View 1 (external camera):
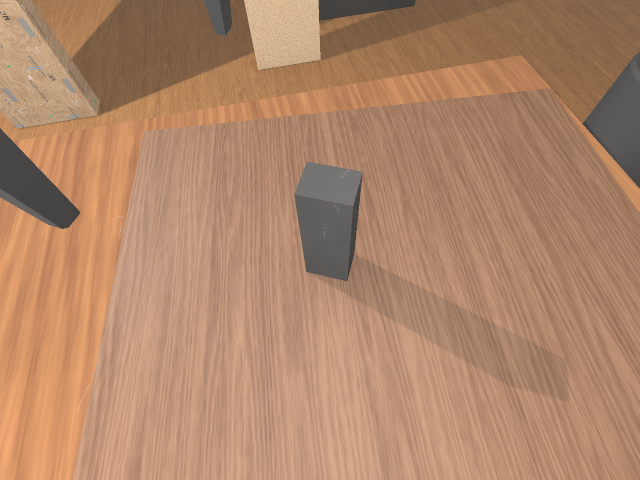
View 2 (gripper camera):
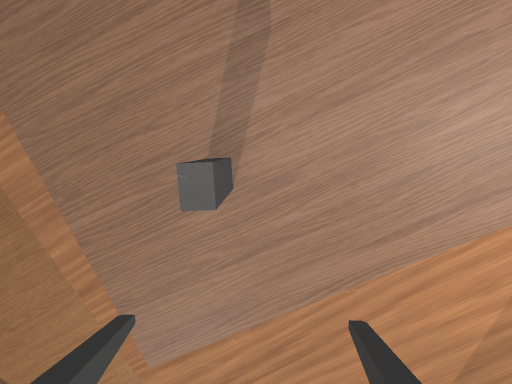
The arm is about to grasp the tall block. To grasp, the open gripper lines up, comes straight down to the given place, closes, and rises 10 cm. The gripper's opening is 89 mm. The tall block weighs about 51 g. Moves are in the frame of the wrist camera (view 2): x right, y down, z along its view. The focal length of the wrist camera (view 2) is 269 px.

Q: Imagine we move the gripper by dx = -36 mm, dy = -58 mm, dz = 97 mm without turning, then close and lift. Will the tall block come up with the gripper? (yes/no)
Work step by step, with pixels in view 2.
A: Open fingertips: (144, 186) and (258, 187)
Their height above the table: 43 mm
Way in: clear.
The fingers overlap it by 44 mm from their tips.
Width at the pads: 25 mm
Once gripped, the pads press on it head-on.
Weight: about 51 g
Center of mass: (210, 179), 6 mm horizontally from the middle of where it's gripped
The pads can hold that.
Answer: yes

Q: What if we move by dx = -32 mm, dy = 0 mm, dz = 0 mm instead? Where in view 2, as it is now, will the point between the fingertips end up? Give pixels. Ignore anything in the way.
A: (162, 321)
